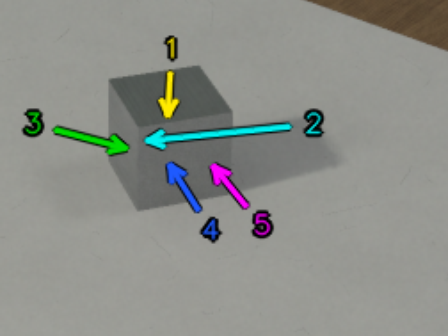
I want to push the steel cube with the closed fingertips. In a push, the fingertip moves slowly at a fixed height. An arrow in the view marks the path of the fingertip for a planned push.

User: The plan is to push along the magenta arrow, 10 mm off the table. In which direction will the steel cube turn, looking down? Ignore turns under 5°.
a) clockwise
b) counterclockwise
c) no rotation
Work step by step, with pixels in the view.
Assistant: The push goes from [245, 205] to [214, 167].
In the view, it goes mostly up.
The center of mass is at [168, 137]. Projected to the push's height, it's at [168, 157].
The push's line passes right of the center of mass.
Pushing up, right of the center of mass, turns it counterclockwise.
Answer: b
